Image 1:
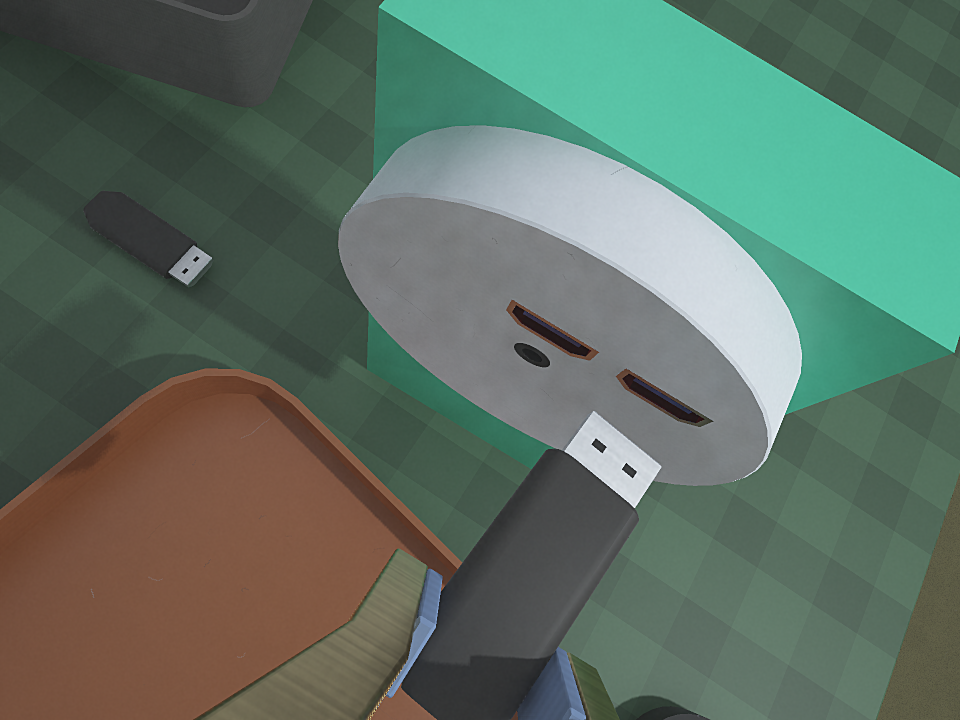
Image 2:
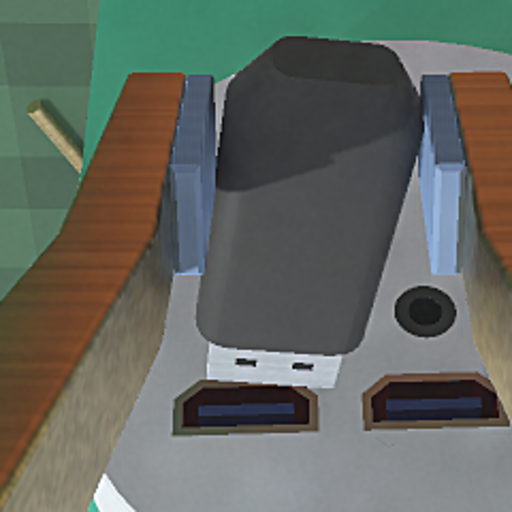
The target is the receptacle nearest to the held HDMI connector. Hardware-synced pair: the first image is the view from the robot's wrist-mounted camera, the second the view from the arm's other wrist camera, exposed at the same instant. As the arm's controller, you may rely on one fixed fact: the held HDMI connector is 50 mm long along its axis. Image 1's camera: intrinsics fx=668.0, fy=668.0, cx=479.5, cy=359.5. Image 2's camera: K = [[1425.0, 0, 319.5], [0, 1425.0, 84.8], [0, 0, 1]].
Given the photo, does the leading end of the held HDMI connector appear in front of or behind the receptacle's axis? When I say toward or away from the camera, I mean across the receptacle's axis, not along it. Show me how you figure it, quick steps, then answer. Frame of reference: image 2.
Image 2: tip at (270, 367), receptacle at (245, 406)
Image 1: tip at (622, 440), receptacle at (660, 399)
Let g be the gap along the axis, d the offset away from image 2's camera, and s the offset to the right in image 2
s ≈ 3.0 mm
In image 2 it looks 3.9 mm out along the axis: 0.52 g + 0.85 d - 0.01 s = 3.9
In image 1 it looks 8.6 mm out along the axis: 0.91 g + 0.4 d - 0.09 s = 8.6
Solving: g = 10.6 mm, d = -1.8 mm
Final answer: In front

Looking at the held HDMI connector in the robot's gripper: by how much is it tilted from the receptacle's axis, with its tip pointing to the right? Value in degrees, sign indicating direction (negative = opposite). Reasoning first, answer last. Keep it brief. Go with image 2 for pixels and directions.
Tip at (270, 367)
30 mm back along its center line: (306, 200)
If it were straight, that would be at (262, 195)
The difference has a component of 43.5 px to the right
At about 10.44 px/mm, that's 43.5 / 10.44 = 4.2 mm
Its rear end leans asin(4.2 / 30) = 8° that way, so its tip points to the left
Final answer: -8

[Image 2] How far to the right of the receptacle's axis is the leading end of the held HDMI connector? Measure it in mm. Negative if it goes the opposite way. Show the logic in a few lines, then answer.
Tip at (270, 367), receptacle at (245, 406)
Gap along the axis ≈ 10.4 mm
Pushed straight in, it lands at (272, 416)
Its miss has a component of 26.1 px to the right
Scale that way ≈ 8.59 px/mm
Offset = 26.1 / 8.59 = 3.0 mm
Final answer: +3.0
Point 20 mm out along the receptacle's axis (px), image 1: (610, 502)
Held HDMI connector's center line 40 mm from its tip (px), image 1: (474, 653)
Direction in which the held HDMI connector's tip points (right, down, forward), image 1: [0.60, -0.72, 0.35]
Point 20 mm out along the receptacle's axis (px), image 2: (238, 306)
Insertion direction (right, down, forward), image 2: [0.00, 0.69, 0.72]
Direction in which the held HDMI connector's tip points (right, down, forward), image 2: [-0.14, 0.68, 0.72]
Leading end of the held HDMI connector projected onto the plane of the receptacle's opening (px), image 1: (648, 388)
